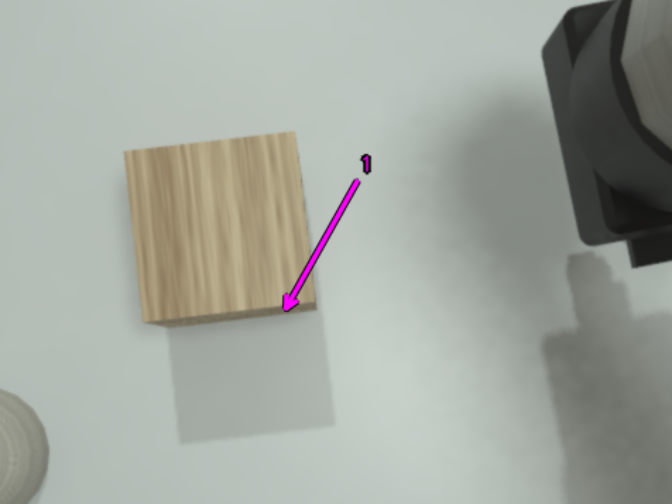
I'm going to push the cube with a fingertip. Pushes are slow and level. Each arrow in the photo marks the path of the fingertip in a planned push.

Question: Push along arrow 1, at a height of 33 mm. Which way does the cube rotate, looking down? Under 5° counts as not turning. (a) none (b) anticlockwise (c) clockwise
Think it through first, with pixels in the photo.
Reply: The push goes from (357, 181) to (285, 308).
In the photo, it goes mostly down.
The center of mass is at (227, 236).
The push's line passes right of the center of mass.
Pushing down, right of the center of mass, turns it clockwise.
Answer: c
